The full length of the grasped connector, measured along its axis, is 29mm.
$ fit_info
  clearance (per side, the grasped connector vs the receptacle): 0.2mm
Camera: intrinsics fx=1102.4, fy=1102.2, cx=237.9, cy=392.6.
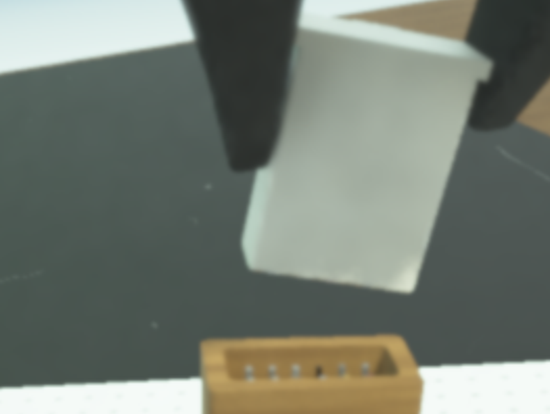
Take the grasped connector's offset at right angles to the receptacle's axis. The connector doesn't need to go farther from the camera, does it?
No, it doesn't.
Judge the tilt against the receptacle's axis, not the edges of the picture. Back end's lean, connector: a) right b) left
a
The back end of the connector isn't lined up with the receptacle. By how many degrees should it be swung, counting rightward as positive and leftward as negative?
-10°
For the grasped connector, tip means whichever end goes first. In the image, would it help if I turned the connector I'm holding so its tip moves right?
Yes
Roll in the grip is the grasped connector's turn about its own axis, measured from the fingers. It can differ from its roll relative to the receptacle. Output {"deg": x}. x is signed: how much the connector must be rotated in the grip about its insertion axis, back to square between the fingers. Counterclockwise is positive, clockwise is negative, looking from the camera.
{"deg": 6}
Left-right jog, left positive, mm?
1 mm
